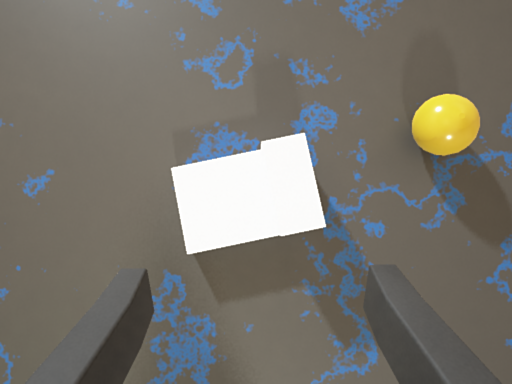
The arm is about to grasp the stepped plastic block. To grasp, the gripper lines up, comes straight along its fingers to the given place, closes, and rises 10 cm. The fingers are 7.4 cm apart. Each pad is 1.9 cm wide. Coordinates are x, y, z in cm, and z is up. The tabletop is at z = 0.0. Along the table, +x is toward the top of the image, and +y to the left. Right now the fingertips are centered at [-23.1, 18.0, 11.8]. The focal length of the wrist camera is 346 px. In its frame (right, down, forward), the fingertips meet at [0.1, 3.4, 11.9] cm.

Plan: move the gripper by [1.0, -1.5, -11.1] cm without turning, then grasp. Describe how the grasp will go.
A finger hits the stepped plastic block on the way in.

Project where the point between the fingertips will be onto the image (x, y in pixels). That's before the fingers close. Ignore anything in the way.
[280, 243]

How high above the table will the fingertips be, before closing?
0.6 cm

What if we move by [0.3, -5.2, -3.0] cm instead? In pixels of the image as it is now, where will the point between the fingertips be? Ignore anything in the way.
[379, 270]

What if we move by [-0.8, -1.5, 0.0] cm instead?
[302, 314]

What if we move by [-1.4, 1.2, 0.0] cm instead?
[223, 330]

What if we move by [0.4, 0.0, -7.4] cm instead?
[257, 257]

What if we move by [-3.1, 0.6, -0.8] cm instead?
[242, 374]

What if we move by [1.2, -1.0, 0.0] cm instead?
[286, 254]

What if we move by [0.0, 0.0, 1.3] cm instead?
[258, 296]

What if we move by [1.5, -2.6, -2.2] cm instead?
[321, 242]
